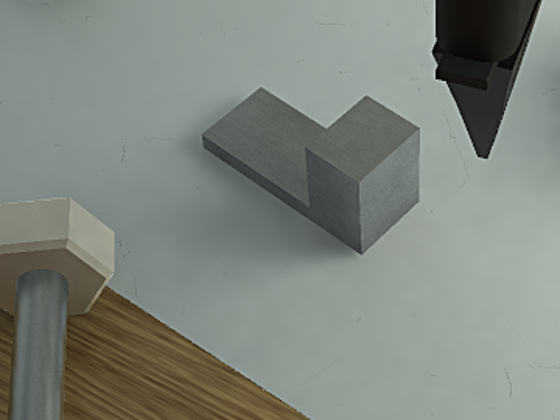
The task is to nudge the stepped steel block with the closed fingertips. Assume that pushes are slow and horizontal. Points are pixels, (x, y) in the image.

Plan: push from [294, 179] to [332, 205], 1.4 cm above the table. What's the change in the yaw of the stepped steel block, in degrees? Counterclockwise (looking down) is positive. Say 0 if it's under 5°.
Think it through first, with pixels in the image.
In the image, it goes mostly right.
The center of mass is at [339, 167]. Projected to the push's height, it's at [340, 177].
The push's line passes below the center of mass.
Pushing right, below the center of mass, turns it counterclockwise.
Answer: 22
